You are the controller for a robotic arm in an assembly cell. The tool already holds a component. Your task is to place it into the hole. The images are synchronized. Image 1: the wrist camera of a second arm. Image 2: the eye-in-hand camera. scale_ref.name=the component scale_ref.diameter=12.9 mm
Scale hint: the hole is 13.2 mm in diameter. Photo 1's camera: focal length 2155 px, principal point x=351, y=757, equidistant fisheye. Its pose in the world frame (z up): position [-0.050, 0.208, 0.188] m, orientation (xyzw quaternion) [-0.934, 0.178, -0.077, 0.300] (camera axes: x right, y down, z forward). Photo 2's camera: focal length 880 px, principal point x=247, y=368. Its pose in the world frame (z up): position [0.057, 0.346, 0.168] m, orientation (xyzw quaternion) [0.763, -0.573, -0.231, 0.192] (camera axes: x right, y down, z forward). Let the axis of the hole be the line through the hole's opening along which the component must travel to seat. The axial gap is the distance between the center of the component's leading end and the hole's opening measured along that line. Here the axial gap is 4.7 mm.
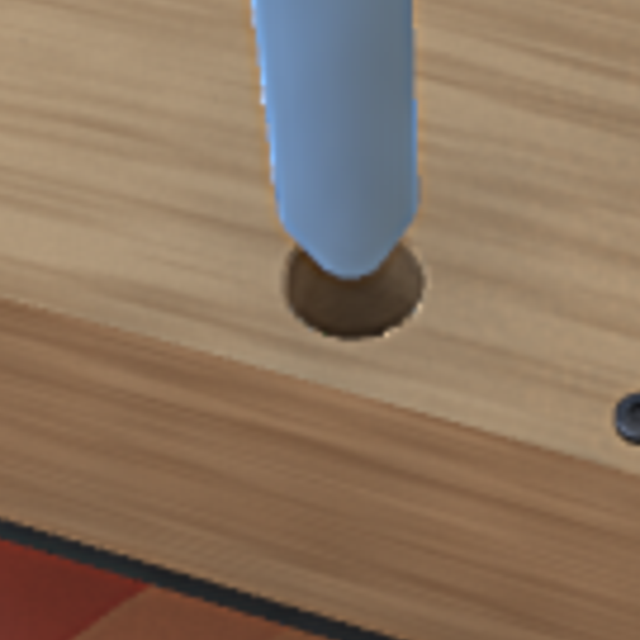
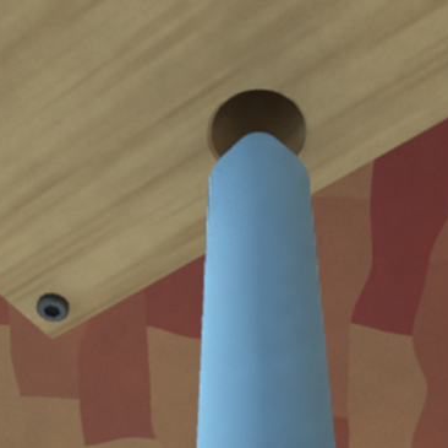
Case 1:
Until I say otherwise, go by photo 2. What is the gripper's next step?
It's lined up and straight, so push it straight in.
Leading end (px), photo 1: x=351, y=249
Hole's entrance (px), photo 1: x=354, y=279
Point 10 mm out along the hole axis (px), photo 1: x=349, y=215
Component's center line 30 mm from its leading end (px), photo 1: x=335, y=35
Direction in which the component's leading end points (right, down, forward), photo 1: [0.04, 0.39, 0.92]
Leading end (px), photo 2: x=258, y=154
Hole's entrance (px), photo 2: x=258, y=135
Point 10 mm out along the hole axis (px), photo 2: x=259, y=176
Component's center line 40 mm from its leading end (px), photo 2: x=264, y=368
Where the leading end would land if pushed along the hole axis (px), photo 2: x=258, y=135
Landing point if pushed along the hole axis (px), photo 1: x=353, y=278
